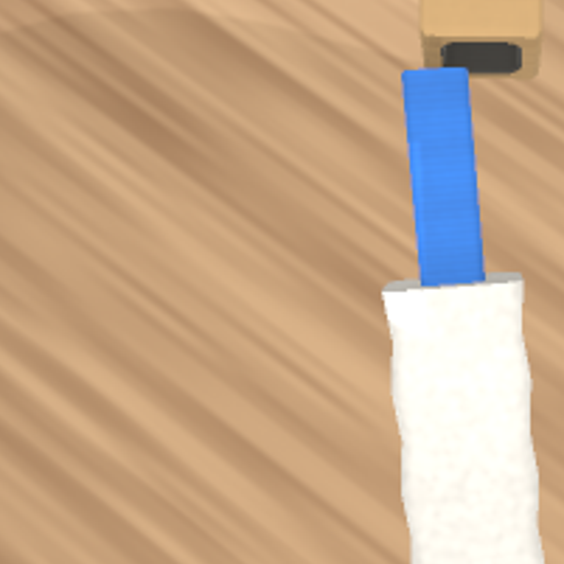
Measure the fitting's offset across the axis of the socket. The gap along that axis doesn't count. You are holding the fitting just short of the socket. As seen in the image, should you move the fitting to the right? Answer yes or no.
Yes
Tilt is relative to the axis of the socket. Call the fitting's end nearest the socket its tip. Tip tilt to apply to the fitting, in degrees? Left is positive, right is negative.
-5.2°
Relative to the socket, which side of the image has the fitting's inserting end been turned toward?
Left
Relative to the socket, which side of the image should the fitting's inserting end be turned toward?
Right
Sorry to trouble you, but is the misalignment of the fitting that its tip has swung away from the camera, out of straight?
No
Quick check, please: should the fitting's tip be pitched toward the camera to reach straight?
No
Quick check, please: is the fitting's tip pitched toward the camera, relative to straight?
Yes
